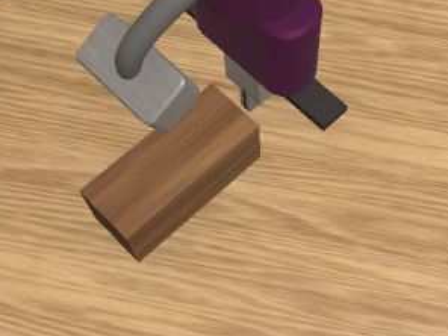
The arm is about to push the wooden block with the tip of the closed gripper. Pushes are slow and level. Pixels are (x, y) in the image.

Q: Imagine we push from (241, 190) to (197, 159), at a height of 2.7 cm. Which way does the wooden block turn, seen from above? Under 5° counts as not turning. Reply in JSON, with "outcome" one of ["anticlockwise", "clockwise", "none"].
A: {"outcome": "anticlockwise"}
